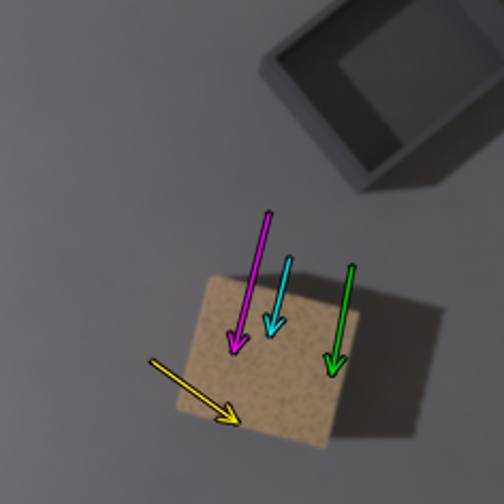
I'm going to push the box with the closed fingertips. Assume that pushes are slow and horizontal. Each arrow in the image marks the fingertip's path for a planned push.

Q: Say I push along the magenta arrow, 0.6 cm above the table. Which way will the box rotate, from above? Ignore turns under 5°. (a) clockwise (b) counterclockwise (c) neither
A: b
